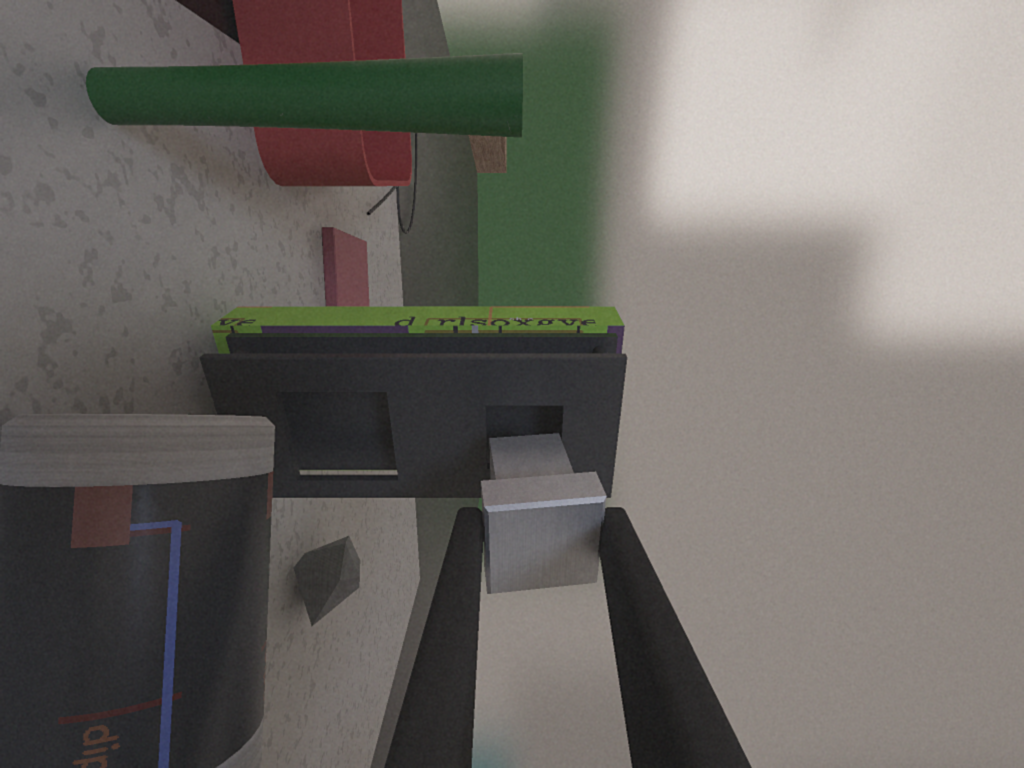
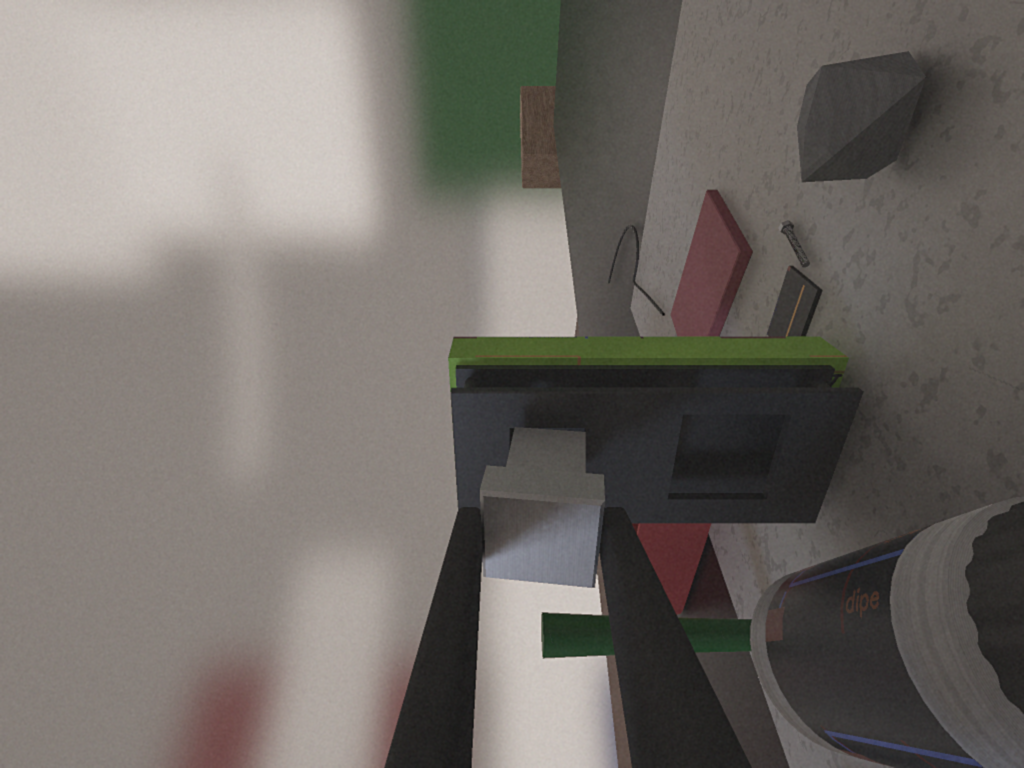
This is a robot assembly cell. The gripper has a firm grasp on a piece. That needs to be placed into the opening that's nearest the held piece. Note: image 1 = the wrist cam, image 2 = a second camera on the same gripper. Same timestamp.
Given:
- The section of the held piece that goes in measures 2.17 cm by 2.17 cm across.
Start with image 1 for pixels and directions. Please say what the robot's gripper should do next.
Tilt the piece's back end 7° to the left, pivoting on its tip. Move the piece 0.53 cm nearer to the camera. Then push it straight in.

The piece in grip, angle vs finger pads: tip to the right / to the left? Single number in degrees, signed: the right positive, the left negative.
-7
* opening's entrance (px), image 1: (524, 438)
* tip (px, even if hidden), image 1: (523, 463)
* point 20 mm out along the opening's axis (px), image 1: (525, 477)
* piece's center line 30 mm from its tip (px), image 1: (540, 530)
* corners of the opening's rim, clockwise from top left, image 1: (485, 405), (563, 405), (560, 468), (486, 468)
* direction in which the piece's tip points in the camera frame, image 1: [-0.13, -0.46, 0.88]
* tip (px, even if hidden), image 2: (548, 457)
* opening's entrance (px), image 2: (546, 458)
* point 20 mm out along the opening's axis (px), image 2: (550, 499)
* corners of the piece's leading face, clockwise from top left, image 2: (516, 427), (584, 432), (579, 486), (516, 480)
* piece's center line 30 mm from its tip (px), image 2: (541, 524)
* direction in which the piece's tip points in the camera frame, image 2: [0.13, -0.47, 0.87]
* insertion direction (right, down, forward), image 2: [0.00, -0.47, 0.88]
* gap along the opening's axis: 0.64 cm
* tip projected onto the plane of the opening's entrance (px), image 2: (547, 445)
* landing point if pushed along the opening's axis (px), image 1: (523, 451)

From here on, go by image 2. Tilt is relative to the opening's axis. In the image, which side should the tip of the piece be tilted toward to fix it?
Left

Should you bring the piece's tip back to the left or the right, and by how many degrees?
The left, 7°
